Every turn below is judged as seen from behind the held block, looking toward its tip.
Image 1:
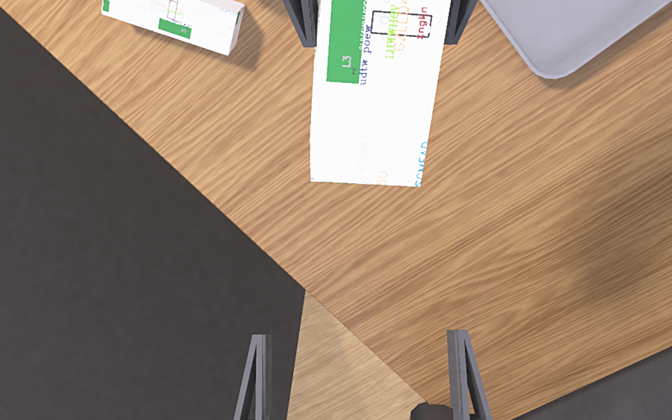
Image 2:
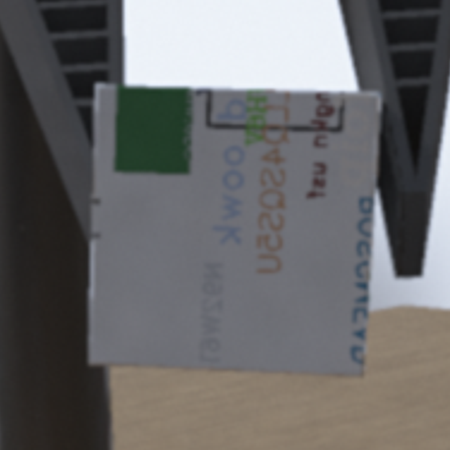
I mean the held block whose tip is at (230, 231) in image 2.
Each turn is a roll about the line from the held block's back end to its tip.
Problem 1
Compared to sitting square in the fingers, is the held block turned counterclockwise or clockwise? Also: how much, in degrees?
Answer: Counterclockwise, 5.2°
